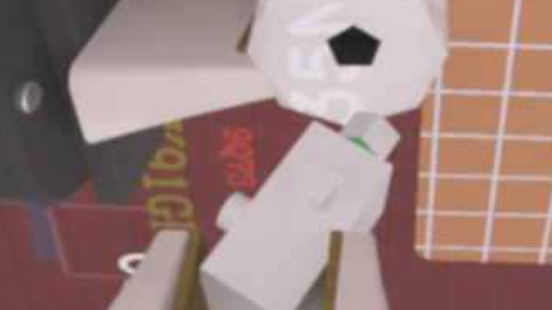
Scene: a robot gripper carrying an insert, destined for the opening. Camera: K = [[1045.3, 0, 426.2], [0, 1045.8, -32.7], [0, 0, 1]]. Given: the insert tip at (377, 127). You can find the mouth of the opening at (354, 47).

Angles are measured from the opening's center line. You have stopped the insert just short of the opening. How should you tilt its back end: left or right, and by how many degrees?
Right, 27.5°

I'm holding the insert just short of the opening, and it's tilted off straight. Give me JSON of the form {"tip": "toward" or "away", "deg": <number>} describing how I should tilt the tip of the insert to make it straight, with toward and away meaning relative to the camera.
{"tip": "away", "deg": 13.7}

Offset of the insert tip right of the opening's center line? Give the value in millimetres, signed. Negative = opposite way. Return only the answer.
3.7

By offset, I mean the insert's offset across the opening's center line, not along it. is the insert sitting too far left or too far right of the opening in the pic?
too far right

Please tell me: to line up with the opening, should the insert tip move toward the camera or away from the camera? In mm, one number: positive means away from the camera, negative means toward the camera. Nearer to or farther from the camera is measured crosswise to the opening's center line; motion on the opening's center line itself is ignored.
-4.0

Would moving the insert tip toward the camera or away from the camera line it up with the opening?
Toward

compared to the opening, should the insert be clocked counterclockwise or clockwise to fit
counterclockwise

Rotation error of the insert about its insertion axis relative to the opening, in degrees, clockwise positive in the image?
+11.3
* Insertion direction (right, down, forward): [0.00, -0.56, 0.83]
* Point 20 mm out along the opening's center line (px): (343, 157)
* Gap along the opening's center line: 10.4 mm
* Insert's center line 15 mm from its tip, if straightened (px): (371, 219)
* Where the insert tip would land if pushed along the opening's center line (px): (380, 73)
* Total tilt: 30.5°
